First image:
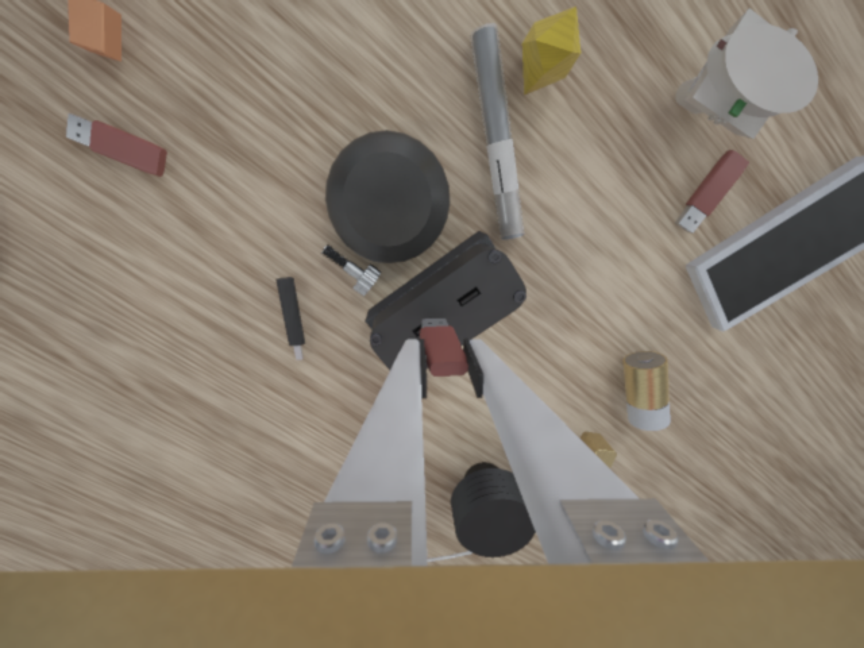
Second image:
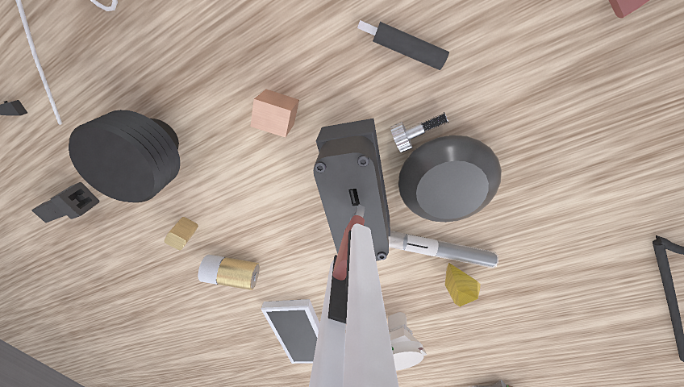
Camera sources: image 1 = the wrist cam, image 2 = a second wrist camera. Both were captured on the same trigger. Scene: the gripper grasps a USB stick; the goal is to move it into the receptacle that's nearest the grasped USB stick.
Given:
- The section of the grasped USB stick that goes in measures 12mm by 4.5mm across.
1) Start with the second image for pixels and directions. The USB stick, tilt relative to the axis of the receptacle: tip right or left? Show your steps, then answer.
Tip at (357, 212)
30 mm back along its center line: (348, 247)
If it were straight, that would be at (354, 247)
The difference has a component of 5.5 px left
At about 1.93 px/mm, that's 5.5 / 1.93 = 2.8 mm
Its back end leans asin(2.8 / 30) = 5° that way, so its tip points right
So: right
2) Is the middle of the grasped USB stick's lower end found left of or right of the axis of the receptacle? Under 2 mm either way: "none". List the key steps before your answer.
Tip at (357, 212), receptacle at (354, 197)
Gap along the axis ≈ 6.6 mm
Pushed straight in, it lands at (358, 205)
Its miss has a component of 5.1 px right
Scale that way ≈ 1.63 px/mm
Offset = 5.1 / 1.63 = 3.1 mm
So: right
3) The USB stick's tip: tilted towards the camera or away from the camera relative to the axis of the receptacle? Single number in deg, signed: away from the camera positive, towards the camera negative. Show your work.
If it were straight, the USB stick would be seen about 37° from end-on
It's seen about 39° from end-on
Its back end leans 39 - 37 = 2° away from the camera, so its tip points towards the camera
So: -2
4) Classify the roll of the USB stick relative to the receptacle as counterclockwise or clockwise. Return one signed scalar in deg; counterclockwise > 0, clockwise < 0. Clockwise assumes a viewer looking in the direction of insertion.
-36
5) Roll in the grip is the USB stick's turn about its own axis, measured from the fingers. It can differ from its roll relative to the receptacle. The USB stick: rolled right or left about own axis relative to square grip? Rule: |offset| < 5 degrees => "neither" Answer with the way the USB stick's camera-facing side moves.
neither
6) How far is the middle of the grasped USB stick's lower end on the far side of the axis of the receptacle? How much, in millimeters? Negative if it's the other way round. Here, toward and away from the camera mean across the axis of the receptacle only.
6.0
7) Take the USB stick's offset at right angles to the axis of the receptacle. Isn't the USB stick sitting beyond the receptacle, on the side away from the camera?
Yes
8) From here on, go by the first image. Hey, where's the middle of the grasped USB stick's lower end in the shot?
(433, 322)
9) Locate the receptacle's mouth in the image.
(423, 327)
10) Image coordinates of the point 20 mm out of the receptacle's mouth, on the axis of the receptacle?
(426, 341)
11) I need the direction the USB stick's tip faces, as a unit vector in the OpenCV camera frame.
[-0.10, -0.43, 0.90]
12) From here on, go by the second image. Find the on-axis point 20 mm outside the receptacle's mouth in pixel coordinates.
(351, 217)
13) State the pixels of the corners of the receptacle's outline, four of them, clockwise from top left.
(348, 189), (356, 188), (360, 205), (352, 206)
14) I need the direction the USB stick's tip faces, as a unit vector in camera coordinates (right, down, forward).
[0.20, -0.55, 0.81]
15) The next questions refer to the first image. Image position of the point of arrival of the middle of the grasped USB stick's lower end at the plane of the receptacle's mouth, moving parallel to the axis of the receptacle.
(432, 318)
